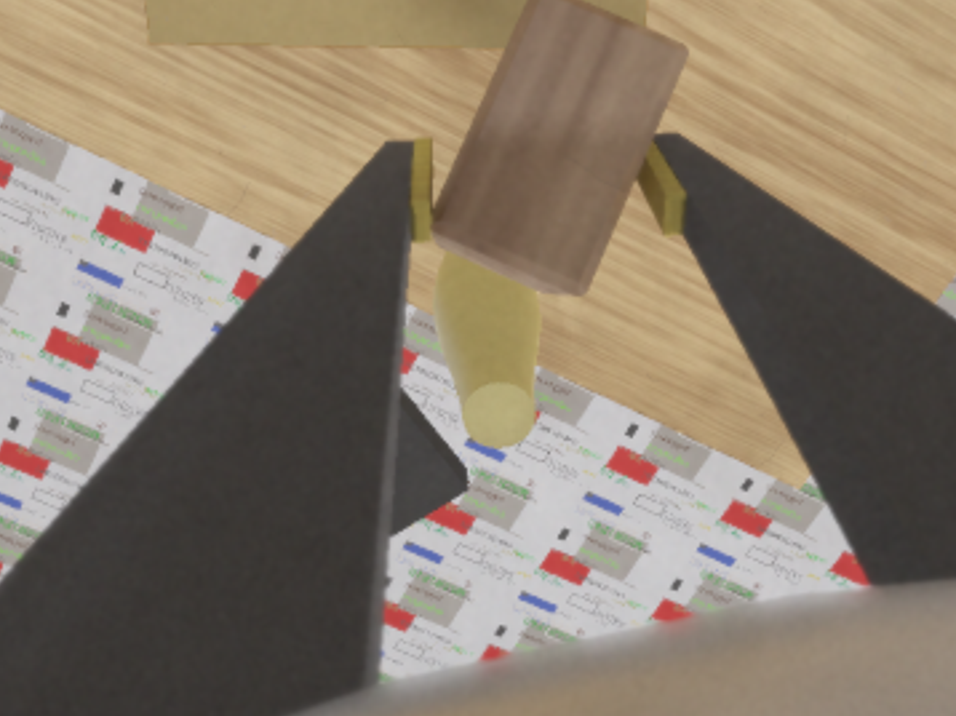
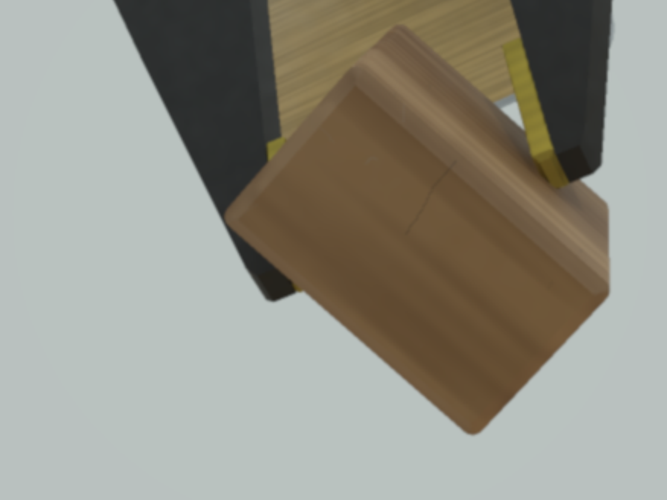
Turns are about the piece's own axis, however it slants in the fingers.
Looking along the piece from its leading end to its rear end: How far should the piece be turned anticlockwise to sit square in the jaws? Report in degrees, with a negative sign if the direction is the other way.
-26
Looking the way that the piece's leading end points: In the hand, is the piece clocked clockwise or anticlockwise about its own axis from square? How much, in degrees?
clockwise, 26 deg
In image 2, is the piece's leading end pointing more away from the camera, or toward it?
toward
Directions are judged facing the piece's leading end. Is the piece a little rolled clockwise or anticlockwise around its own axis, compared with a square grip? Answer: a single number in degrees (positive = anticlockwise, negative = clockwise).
26
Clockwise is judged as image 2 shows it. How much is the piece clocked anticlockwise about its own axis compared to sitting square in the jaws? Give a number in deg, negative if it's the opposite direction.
26
